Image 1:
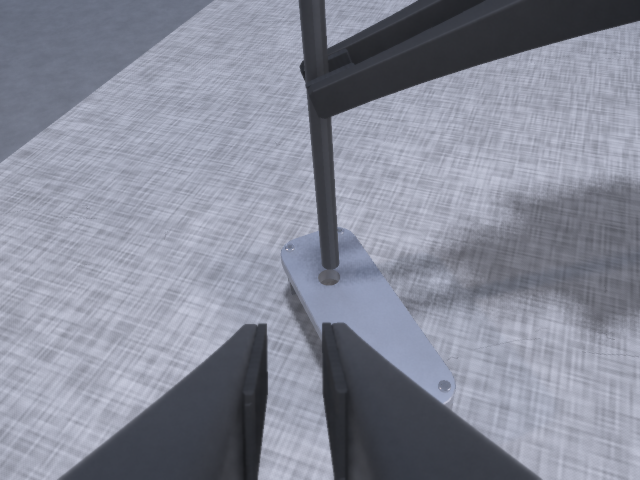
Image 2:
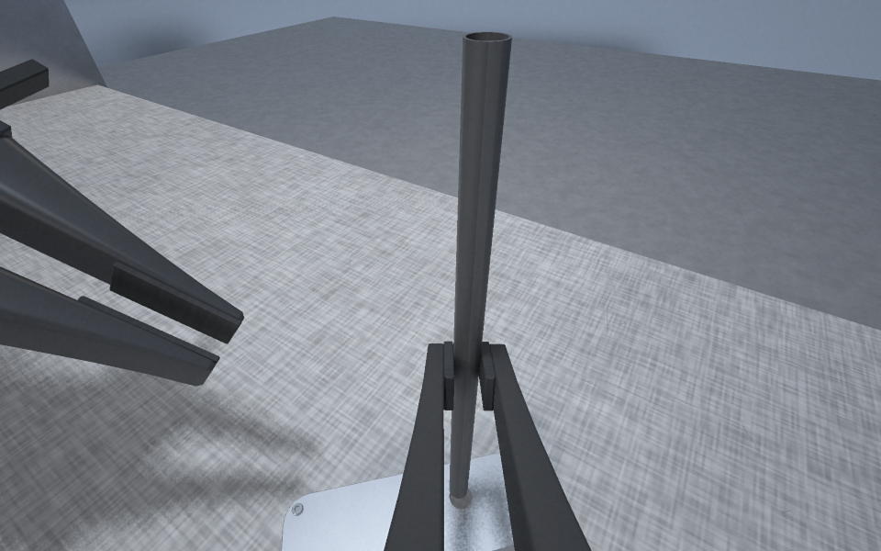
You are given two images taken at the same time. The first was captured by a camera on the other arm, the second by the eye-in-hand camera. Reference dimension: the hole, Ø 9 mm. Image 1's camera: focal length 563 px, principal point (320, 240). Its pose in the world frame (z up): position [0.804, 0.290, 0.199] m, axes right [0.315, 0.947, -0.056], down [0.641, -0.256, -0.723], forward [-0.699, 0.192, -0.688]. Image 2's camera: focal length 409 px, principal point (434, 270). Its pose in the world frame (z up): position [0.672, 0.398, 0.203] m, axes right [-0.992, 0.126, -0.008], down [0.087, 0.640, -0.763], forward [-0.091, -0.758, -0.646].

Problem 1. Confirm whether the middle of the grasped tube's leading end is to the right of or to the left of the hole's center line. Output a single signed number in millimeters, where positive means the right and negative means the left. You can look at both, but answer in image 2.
-1.1
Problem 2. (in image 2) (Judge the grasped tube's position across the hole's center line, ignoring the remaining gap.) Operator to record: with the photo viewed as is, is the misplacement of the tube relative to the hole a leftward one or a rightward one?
Leftward
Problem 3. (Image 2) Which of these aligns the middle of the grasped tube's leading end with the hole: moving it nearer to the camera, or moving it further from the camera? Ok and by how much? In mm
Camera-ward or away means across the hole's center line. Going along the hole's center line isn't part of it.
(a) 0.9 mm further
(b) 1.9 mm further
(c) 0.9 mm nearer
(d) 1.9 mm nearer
a
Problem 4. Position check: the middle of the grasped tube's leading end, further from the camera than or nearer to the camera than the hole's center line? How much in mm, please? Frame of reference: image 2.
Nearer, 0.9 mm
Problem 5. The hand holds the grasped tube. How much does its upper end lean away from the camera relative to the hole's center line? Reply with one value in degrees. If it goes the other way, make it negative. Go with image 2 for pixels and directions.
0
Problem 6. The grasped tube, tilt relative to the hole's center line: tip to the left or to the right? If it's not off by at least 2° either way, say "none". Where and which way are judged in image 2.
none
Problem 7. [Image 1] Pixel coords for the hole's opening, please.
(329, 277)
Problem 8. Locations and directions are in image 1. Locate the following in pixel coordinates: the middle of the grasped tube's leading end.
(330, 263)
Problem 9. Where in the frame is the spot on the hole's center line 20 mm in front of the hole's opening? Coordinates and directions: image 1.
(326, 242)
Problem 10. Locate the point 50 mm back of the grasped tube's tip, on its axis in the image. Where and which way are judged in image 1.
(323, 159)
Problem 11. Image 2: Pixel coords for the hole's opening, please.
(460, 496)
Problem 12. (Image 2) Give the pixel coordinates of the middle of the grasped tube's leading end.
(458, 488)
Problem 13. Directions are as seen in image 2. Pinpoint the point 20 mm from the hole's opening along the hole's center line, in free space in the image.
(462, 474)
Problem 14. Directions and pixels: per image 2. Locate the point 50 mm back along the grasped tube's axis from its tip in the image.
(462, 418)
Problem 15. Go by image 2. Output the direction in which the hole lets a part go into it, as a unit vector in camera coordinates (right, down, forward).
[0.01, 0.76, 0.65]
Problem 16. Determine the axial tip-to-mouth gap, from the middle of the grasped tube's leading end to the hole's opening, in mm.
9.4 mm
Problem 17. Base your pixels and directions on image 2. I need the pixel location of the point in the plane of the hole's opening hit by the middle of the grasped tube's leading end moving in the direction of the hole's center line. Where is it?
(457, 498)
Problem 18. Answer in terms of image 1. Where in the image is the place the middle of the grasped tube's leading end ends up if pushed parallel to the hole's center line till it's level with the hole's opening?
(331, 279)
